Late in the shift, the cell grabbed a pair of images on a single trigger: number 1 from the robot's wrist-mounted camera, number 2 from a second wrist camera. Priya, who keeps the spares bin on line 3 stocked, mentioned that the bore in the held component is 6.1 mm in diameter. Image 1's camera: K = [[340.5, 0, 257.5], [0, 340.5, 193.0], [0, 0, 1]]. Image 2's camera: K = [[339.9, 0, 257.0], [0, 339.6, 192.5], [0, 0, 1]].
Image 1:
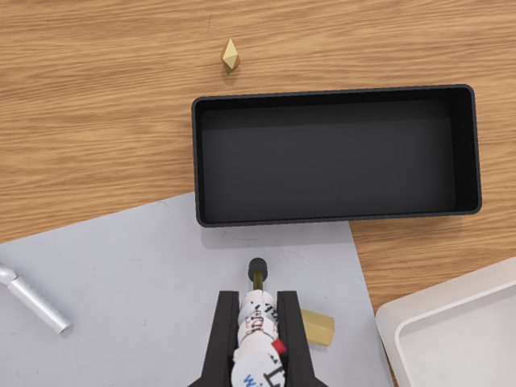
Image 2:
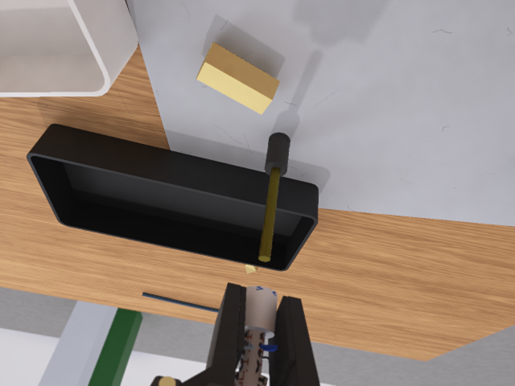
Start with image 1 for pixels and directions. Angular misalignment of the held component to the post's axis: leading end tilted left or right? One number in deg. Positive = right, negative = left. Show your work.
Leading end at (258, 307)
50 mm back along its center line: (258, 355)
If it were straight, that would be at (258, 355)
The difference has a component of 0.2 px left
At about 3.15 px/mm, that's 0.2 / 3.15 = 0.1 mm
Its back end leans asin(0.1 / 50) = 0° that way
Final answer: 0

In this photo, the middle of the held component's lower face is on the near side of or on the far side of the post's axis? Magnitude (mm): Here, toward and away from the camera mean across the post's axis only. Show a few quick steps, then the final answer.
Image 1: leading end at (258, 307), post at (258, 297)
Image 2: leading end at (259, 293), post at (264, 258)
Let g be the gap along the axis, d the offset away from image 1's camera, and s the offset to the right in image 1
s ≈ 0.0 mm
In image 1 it looks 4.6 mm out along the axis: 0.26 g + 0.96 d = 4.6
In image 2 it looks 15.4 mm out along the axis: 0.89 g - 0.45 d - 0.09 s = 15.4
Solving: g = 17.4 mm, d = 0.1 mm
Final answer: Far side, 0.1 mm

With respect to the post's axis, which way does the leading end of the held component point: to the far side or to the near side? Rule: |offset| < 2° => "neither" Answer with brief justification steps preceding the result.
If it were straight, the held component would be seen about 17° from end-on
It's seen about 17° from end-on
Its back end leans 17 - 17 = 0°
Final answer: neither
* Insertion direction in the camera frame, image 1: [0.00, 0.03, 1.00]
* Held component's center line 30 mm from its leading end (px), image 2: (250, 364)
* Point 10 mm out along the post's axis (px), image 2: (261, 278)
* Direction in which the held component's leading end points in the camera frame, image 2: [0.13, -0.78, 0.62]
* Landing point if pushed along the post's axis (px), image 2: (264, 258)
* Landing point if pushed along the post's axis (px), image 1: (258, 297)
